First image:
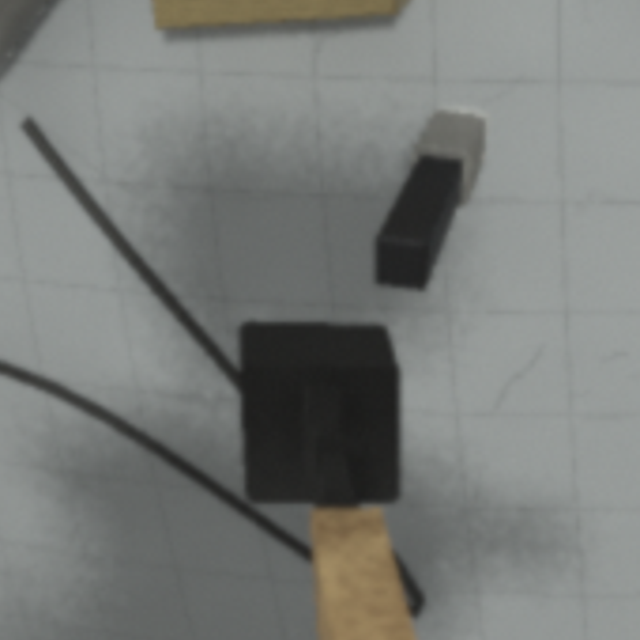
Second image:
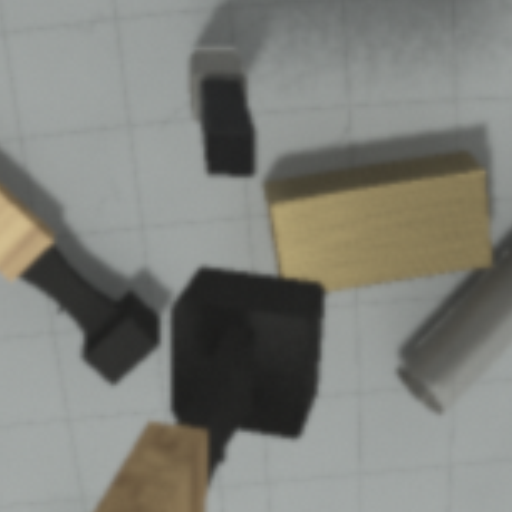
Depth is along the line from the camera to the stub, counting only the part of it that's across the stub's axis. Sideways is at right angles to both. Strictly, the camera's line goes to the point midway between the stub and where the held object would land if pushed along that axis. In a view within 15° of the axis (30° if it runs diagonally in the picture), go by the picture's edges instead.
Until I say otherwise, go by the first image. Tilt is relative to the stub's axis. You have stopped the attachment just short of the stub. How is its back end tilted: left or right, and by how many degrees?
Right, 16°
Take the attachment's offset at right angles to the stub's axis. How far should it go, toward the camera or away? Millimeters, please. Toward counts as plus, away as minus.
-7.9 mm
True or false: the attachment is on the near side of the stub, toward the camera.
True
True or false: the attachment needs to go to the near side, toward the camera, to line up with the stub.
False
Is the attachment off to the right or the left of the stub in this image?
The left
